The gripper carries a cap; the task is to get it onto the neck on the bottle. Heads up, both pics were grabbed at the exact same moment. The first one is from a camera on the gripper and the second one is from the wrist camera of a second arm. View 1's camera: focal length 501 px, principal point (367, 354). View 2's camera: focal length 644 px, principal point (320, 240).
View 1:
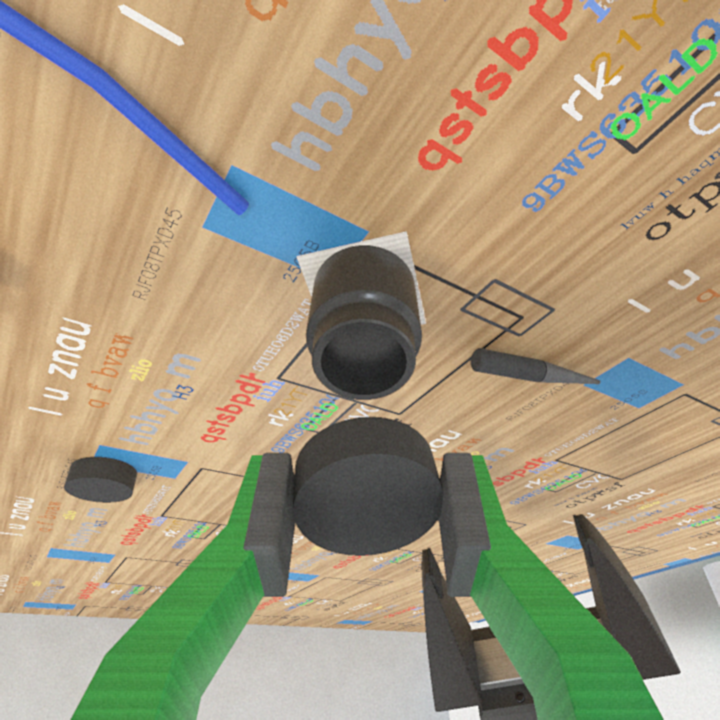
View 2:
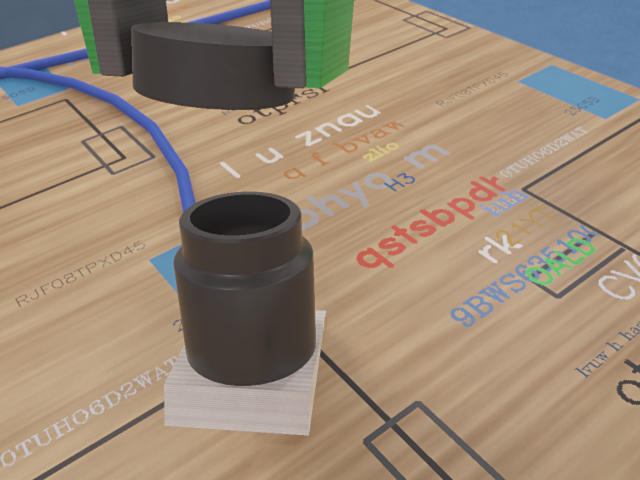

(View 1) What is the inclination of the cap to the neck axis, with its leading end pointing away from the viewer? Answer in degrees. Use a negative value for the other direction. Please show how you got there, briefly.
Leading end at (364, 469)
10 mm back along its center line: (367, 495)
If it were straight, that would be at (364, 498)
The difference has a component of 1.9 px toward the viewer
At about 2.18 px/mm, that's 1.9 / 2.18 = 0.9 mm
Its back end leans asin(0.9 / 10) = 5° that way, so its leading end points away from the viewer
Answer: +5
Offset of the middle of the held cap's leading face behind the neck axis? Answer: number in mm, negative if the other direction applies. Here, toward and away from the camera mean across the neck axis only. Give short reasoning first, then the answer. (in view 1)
View 1: leading end at (364, 469), neck at (363, 363)
View 2: leading end at (215, 91), neck at (240, 213)
Let g be the gap along the axis, d the offset away from view 1's camera, and s the offset to the right in view 1
s ≈ 0.5 mm
In view 1 it looks 31.0 mm out along the axis: 0.64 g + 0.77 d = 31.0
In view 2 it looks 31.8 mm out along the axis: 0.92 g - 0.35 d - 0.2 s = 31.8
Solving: g = 38.0 mm, d = 8.7 mm
Answer: +8.7
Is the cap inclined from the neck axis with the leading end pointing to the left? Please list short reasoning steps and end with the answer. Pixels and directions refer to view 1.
Leading end at (364, 469)
10 mm back along its center line: (367, 495)
If it were straight, that would be at (364, 498)
The difference has a component of 3.3 px to the right
At about 3.6 px/mm, that's 3.3 / 3.6 = 0.9 mm
Its back end leans asin(0.9 / 10) = 5° that way, so its leading end points to the left
Answer: Yes
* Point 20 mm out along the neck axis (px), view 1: (363, 404)
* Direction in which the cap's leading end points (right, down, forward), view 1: [-0.09, -0.55, 0.83]
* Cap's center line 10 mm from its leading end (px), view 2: (216, 51)
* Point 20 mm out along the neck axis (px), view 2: (234, 148)
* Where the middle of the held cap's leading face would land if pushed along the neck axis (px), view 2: (227, 225)
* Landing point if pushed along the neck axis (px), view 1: (365, 382)
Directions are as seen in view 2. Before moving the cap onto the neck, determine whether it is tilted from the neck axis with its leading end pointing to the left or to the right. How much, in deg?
7° left
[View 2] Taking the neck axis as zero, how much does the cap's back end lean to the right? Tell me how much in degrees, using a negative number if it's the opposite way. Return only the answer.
+7
